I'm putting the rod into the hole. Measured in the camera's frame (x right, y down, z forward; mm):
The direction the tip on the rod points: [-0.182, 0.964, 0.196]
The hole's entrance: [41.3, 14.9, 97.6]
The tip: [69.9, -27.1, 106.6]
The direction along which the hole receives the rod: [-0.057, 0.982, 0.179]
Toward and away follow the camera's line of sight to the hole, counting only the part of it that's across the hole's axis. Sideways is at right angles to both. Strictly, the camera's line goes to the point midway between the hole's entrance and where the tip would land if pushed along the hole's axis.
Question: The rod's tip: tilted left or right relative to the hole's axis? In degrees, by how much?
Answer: left, 7°
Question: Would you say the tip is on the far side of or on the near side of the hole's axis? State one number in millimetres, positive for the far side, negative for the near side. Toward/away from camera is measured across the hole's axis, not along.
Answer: +27.0
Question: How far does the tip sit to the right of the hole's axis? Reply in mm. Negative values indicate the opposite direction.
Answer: +15.1
